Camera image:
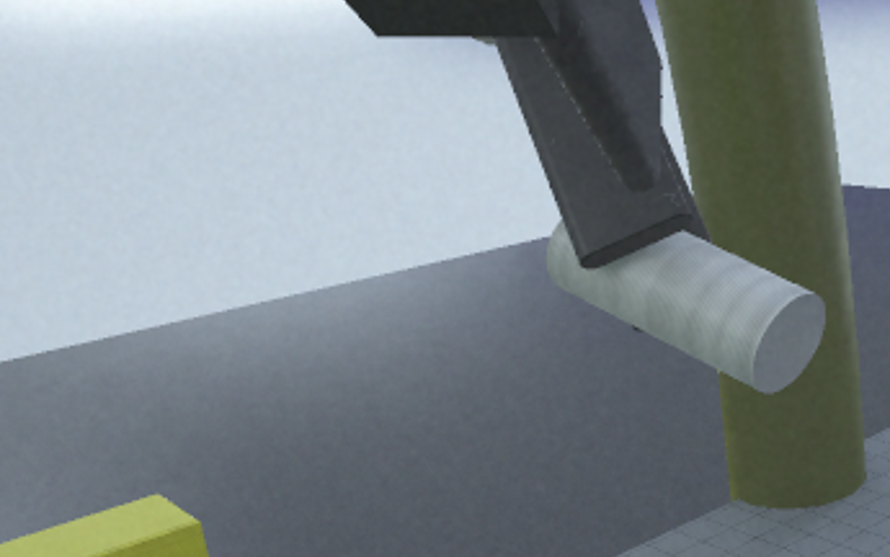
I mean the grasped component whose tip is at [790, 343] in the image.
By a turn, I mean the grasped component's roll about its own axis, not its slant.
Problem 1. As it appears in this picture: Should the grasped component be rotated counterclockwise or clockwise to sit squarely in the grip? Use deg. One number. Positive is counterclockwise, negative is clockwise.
-22.2

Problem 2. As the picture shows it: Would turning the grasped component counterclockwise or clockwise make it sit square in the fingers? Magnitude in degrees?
clockwise, 22.2°
